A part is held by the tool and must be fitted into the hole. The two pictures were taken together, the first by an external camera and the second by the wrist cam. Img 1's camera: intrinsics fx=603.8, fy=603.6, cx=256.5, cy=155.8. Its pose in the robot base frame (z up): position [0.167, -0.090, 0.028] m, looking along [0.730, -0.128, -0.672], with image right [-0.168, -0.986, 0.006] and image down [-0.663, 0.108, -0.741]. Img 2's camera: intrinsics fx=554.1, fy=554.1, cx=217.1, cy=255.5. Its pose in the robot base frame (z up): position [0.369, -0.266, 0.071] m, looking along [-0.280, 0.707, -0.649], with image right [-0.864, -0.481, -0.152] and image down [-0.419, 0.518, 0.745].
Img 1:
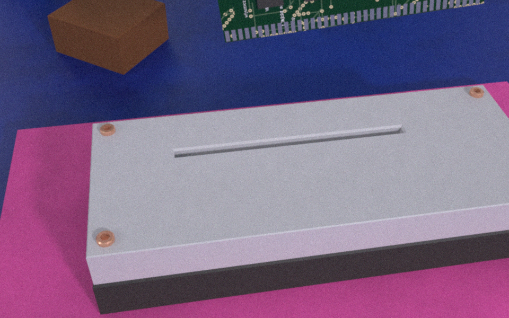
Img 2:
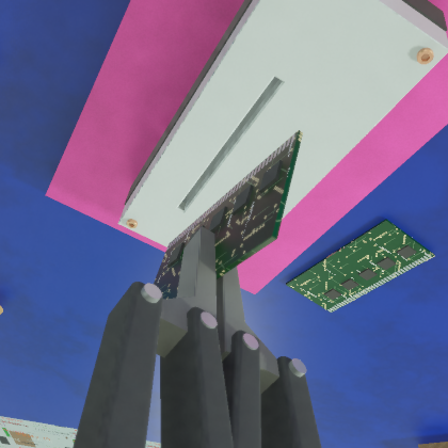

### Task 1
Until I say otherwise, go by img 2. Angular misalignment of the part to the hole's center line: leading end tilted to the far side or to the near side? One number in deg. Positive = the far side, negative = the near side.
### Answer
-6
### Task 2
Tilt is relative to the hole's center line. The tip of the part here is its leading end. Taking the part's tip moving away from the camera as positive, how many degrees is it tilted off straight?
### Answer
-6°
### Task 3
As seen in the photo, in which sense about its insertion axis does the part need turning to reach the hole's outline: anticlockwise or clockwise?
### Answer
anticlockwise
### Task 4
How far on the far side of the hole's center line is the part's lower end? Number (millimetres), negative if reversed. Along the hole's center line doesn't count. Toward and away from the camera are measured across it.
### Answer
-17.5
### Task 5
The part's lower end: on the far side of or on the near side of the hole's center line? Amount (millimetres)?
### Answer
17.5 mm to the near side
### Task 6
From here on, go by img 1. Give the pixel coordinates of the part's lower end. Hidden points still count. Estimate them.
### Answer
(353, 22)
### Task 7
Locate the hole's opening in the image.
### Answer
(291, 140)
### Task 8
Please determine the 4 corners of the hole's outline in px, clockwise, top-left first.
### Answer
(174, 149), (400, 125), (403, 131), (174, 156)
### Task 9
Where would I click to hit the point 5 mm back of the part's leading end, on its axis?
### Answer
(353, 7)
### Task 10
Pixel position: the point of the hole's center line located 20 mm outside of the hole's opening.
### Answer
(294, 93)
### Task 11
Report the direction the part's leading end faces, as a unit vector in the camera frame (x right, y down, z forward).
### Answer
[0.12, 0.75, 0.65]
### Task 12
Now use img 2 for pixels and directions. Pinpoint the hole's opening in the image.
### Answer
(223, 153)
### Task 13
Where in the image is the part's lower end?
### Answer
(225, 196)
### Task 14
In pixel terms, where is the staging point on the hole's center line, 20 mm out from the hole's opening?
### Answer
(215, 185)
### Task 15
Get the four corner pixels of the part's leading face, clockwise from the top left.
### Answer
(171, 241), (294, 132), (299, 136), (174, 243)
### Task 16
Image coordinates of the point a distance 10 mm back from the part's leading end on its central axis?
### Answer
(217, 219)
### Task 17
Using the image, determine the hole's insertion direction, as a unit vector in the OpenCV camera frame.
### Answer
[0.15, -0.75, 0.65]
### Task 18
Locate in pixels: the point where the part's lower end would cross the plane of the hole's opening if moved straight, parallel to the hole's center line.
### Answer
(241, 120)
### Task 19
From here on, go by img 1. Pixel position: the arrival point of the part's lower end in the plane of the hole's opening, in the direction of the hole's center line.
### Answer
(339, 131)
